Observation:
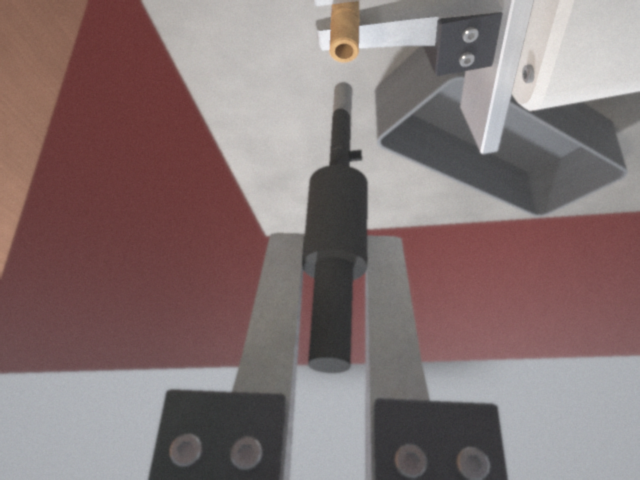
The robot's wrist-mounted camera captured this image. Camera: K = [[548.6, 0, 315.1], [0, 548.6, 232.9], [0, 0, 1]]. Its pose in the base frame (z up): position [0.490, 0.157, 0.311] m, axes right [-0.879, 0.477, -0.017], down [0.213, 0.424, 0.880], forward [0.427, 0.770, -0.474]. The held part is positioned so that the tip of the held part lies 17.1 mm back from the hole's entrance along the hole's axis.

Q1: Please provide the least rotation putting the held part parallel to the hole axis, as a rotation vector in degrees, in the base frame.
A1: [0, -1, 0]
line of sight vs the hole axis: 38°
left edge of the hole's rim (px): x=334, y=51
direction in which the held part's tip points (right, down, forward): [0.06, -0.83, 0.56]

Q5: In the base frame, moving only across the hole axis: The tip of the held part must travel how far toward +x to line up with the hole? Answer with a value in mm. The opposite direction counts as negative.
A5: +1.5
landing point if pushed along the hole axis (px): x=344, y=40
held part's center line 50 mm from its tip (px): x=333, y=284

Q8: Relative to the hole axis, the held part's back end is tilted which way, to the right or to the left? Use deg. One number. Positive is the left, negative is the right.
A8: +1

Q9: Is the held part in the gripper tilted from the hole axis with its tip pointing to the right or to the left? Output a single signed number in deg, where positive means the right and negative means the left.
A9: +1
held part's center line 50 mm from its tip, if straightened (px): x=337, y=285

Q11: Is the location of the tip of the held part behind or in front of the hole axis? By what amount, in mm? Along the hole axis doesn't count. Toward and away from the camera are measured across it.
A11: in front, 3.2 mm

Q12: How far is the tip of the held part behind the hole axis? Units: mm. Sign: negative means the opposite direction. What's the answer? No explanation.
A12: -3.2
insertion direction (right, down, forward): [0.05, -0.83, 0.55]
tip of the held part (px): x=343, y=88

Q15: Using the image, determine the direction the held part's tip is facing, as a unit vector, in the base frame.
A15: [0.01, 0.11, -0.99]

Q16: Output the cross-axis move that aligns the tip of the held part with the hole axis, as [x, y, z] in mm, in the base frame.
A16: [1.5, 2.8, 0.3]
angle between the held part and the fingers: 1°
